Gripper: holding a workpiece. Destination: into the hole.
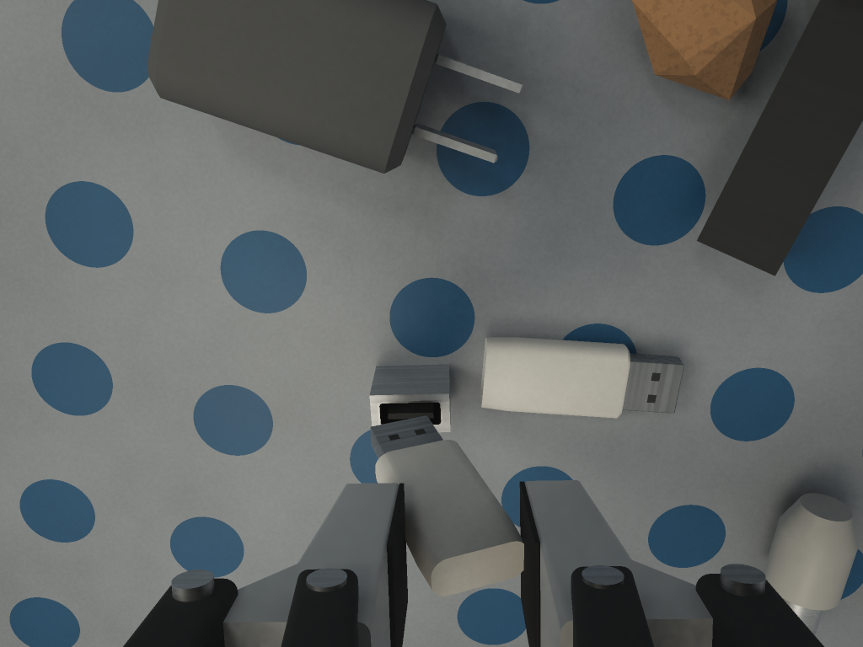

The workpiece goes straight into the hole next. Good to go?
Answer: No. Swing the workpiece's rear end 20 degrees left, pivoting on its leading end. Move the workpiece 2 mm right. Then guide it straight in.
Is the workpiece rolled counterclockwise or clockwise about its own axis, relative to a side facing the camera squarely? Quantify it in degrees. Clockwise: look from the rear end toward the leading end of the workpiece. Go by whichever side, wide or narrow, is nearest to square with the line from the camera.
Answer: Clockwise, 23 degrees
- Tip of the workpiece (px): [399, 430]
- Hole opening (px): [410, 413]
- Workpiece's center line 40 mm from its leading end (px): [473, 557]
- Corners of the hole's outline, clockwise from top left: [379, 403], [440, 402], [441, 424], [380, 425]
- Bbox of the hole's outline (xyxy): [379, 402, 441, 425]
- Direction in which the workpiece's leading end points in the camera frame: [-0.32, -0.37, 0.87]
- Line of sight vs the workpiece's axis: 35 degrees
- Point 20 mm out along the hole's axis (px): [404, 465]
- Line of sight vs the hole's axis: 28 degrees
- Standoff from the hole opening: 7 mm
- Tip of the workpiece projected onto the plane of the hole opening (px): [401, 414]
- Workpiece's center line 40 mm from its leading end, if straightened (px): [382, 560]
